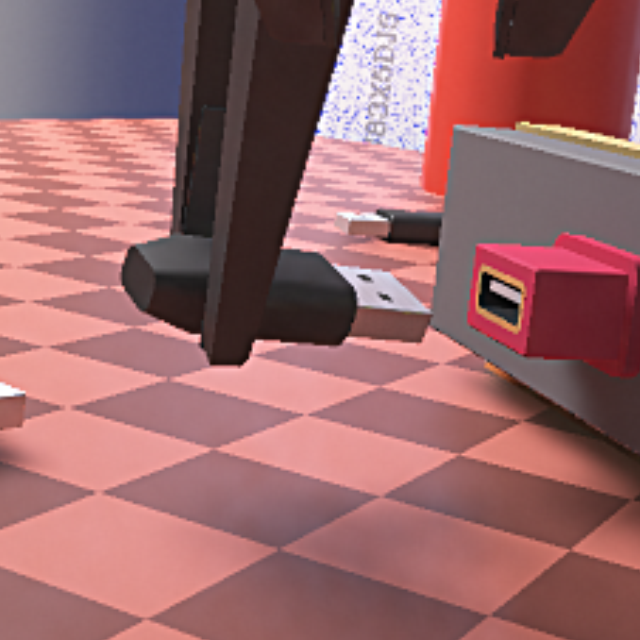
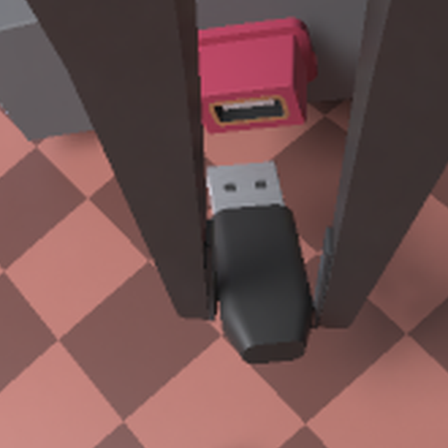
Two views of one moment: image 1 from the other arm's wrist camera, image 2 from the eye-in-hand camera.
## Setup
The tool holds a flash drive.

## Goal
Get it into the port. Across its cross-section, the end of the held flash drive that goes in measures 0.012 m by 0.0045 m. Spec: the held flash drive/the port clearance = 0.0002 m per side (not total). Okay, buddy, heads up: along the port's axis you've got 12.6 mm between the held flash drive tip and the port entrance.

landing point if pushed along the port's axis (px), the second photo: [245, 118]
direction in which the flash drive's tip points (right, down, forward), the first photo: [0.85, 0.12, 0.52]

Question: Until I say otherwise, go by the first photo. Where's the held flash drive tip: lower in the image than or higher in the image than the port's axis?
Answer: lower

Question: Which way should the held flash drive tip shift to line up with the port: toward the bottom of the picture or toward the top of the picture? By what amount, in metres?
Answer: 0.0018 m up
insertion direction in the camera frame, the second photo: [0.09, -0.94, 0.32]
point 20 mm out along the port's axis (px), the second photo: [242, 198]
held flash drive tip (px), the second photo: [241, 172]
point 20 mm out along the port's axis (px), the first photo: [357, 291]
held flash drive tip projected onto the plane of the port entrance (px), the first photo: [493, 311]
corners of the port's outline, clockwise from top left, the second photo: [212, 106], [279, 98], [285, 115], [220, 122]

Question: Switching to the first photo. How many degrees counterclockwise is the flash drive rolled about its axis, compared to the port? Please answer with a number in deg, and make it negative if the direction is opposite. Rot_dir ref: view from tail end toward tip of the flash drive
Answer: -15

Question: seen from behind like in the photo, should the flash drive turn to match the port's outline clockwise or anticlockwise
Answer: anticlockwise

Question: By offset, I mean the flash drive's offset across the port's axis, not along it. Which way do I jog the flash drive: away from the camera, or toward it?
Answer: toward
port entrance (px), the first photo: [499, 298]
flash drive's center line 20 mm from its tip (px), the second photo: [257, 258]
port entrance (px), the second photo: [249, 110]
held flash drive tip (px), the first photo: [405, 307]

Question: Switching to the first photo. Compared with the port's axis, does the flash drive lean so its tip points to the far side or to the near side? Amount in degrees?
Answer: 14° to the far side

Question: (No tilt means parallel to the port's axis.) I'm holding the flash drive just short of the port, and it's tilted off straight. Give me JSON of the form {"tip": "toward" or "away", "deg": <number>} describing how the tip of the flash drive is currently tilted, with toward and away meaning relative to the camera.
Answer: {"tip": "away", "deg": 14}
